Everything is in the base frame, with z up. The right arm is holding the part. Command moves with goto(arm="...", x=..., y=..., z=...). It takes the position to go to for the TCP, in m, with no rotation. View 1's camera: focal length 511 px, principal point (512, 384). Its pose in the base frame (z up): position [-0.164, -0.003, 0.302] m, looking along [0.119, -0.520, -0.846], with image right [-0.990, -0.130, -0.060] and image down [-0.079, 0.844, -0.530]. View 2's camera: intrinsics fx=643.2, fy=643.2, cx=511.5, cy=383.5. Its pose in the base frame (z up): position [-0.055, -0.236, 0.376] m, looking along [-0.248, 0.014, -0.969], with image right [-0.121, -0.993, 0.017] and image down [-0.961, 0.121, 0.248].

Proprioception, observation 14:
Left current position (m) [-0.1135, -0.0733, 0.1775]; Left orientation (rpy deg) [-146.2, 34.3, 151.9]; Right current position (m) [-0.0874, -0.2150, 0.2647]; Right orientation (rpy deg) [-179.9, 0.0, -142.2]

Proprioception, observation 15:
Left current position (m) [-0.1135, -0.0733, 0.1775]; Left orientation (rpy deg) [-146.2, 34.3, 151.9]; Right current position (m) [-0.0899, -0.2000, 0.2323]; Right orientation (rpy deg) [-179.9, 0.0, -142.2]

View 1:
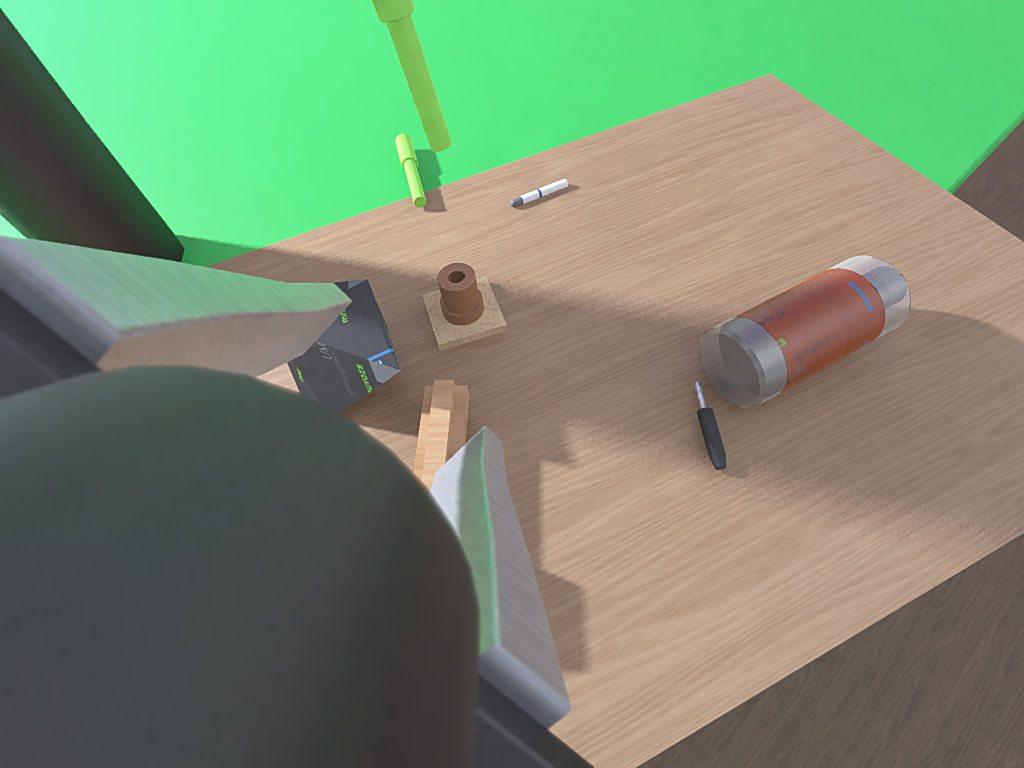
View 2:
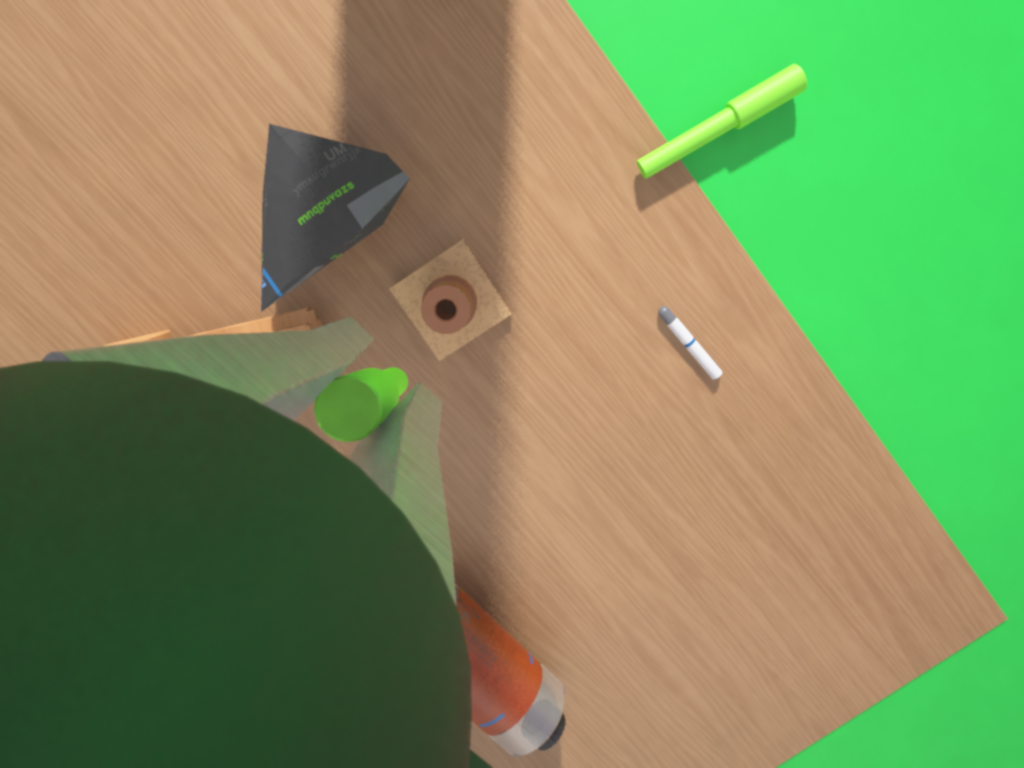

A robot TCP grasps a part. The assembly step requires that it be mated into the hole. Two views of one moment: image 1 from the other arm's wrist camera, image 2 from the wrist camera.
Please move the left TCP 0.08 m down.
goto(arm="left", x=-0.1135, y=-0.0733, z=0.0975)
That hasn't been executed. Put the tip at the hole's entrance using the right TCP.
goto(arm="right", x=-0.0802, y=-0.2109, z=0.1429)
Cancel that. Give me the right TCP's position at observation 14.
[-0.0874, -0.2150, 0.2647]
